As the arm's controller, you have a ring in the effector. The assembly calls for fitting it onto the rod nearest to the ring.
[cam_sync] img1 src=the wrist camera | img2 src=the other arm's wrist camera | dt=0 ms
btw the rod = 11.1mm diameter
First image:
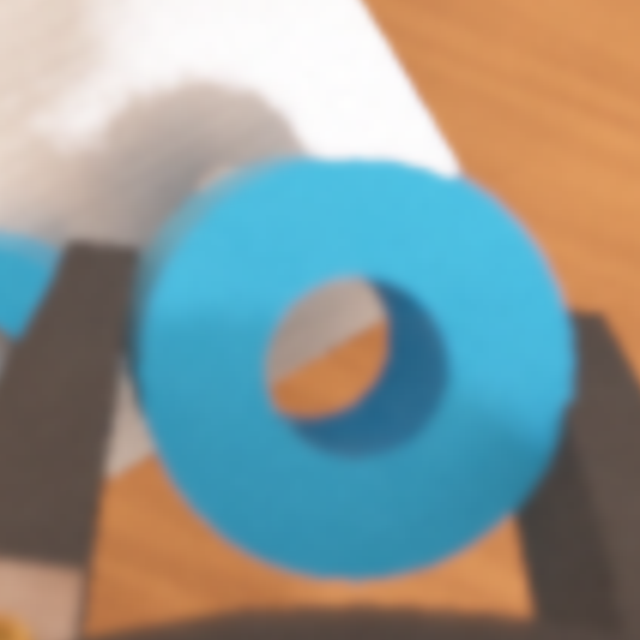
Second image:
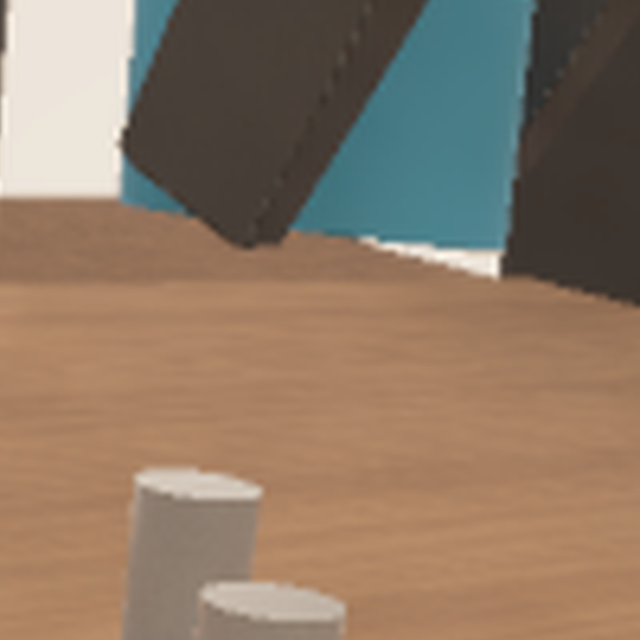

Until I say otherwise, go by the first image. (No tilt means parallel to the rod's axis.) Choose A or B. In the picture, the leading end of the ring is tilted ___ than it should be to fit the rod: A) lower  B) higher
A
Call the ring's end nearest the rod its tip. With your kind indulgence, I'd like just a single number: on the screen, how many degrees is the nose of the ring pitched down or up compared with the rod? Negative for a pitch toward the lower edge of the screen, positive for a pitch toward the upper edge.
-2.4°
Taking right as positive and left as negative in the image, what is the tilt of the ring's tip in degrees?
-4.8°
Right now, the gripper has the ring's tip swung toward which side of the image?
Left
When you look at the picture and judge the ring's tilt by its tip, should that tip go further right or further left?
The tip should go further right.
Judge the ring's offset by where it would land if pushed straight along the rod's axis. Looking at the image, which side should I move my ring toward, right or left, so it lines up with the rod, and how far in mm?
Left, 4 mm
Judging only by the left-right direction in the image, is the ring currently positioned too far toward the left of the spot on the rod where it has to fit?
No
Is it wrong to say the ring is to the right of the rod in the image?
No
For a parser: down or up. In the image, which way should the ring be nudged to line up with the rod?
up
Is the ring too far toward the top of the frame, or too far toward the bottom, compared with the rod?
Too far toward the bottom
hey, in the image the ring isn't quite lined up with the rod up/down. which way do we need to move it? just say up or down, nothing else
up
